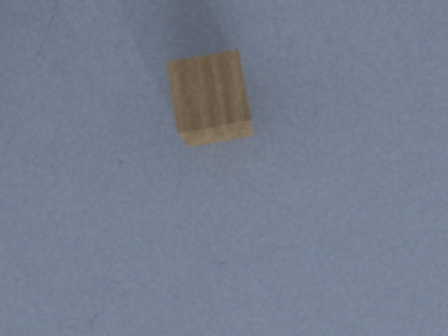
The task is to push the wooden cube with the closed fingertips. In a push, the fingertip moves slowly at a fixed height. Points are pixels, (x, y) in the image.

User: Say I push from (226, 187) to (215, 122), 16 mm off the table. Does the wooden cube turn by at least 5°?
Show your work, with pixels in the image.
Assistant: In the image, it goes mostly up.
The center of mass is at (212, 100).
The push's line passes through the center of mass.
Pushing up, through the center of mass, slides it with almost no turn.
Answer: No.
